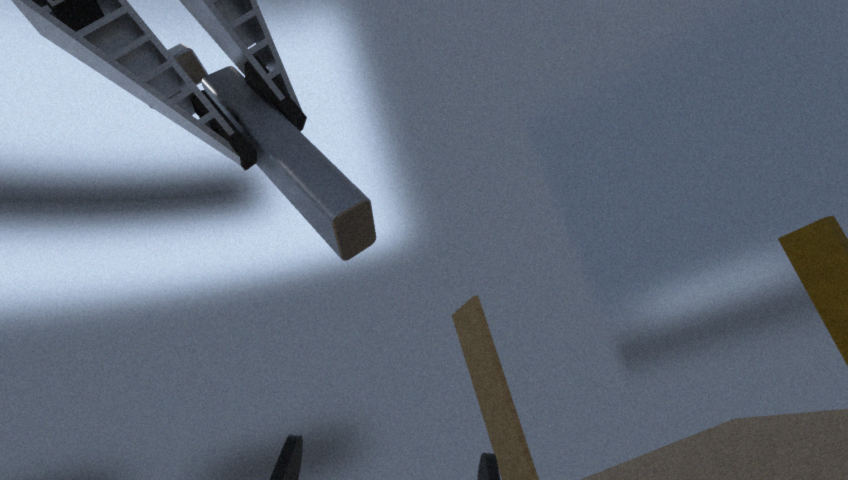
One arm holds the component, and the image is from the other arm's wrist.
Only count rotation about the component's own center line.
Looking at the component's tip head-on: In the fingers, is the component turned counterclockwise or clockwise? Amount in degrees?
Clockwise, 7°
